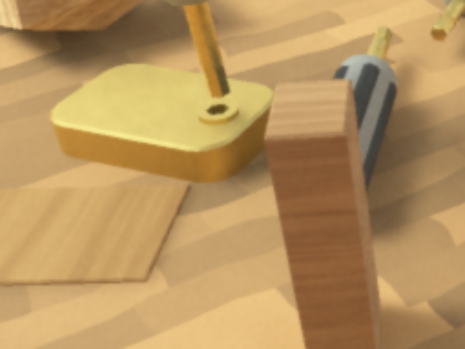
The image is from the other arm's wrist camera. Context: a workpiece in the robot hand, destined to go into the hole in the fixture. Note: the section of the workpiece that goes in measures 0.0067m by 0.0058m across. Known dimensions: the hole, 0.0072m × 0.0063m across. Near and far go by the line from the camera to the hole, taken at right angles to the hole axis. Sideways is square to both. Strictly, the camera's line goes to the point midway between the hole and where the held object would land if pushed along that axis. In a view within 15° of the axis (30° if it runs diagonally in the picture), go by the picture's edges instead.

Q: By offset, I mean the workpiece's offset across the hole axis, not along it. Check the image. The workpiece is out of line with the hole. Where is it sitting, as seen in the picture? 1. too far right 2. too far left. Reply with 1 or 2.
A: 1

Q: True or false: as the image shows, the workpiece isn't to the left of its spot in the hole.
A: True

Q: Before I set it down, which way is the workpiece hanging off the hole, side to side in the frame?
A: Right

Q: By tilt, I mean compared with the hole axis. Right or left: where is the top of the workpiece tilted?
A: left

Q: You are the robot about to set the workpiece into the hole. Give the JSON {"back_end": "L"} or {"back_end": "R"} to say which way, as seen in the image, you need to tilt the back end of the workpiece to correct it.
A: {"back_end": "R"}

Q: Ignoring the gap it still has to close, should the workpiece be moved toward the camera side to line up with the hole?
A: No
